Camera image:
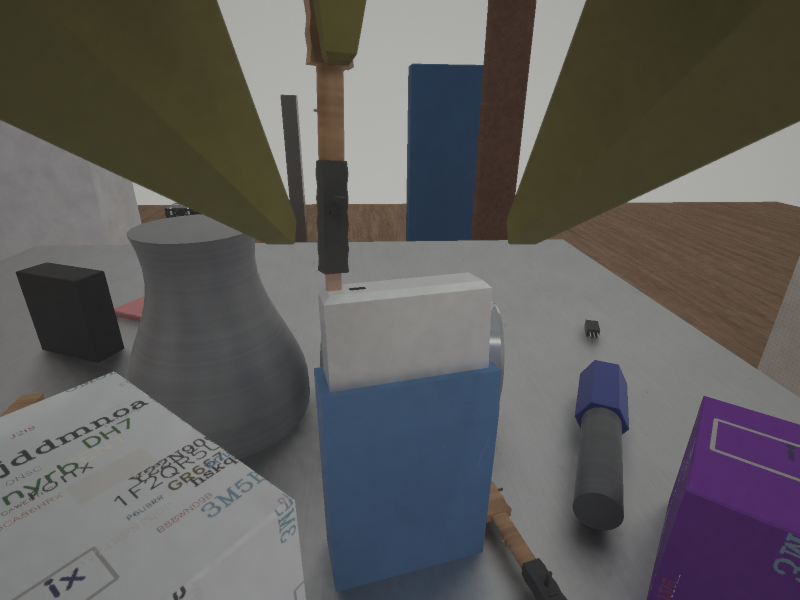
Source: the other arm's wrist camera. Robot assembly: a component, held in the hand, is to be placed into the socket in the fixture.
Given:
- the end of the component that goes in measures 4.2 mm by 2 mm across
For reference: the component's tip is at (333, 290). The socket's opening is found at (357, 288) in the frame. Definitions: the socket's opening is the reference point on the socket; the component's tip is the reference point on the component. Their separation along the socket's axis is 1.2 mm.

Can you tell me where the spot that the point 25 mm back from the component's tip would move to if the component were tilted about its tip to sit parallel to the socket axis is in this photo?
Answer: (327, 195)
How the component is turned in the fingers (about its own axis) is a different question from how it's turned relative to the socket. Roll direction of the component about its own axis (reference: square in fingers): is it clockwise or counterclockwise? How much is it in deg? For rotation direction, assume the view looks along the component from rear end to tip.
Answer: Can't tell exactly from this view: somewhere between 4 degrees counterclockwise and 34 degrees counterclockwise. I'd look again from closer, or from another side.
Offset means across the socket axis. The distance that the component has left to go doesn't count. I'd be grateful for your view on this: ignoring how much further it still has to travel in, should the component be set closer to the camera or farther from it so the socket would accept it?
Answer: farther
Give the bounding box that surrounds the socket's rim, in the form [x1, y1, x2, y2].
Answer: [348, 286, 366, 290]
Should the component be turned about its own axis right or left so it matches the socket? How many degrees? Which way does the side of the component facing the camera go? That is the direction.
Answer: Hard to tell from this view: somewhere between 21 degrees left and 10 degrees right. A closer look or another angle would help.
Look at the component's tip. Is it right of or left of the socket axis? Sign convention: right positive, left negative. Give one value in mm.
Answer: -7
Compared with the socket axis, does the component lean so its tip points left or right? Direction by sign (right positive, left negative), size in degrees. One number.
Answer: -3
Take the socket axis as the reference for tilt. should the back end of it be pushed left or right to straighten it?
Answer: left
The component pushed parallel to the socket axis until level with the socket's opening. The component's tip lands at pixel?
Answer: (333, 294)
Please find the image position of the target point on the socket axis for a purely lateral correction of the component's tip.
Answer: (357, 284)
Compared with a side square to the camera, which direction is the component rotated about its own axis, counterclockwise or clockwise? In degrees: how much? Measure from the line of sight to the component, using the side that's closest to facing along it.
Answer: Unclear from this view: probably between 1 degree counterclockwise and 31 degrees counterclockwise. A closer look or another angle would help.
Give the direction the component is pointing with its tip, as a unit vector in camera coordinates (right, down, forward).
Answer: [-0.02, 0.96, 0.27]
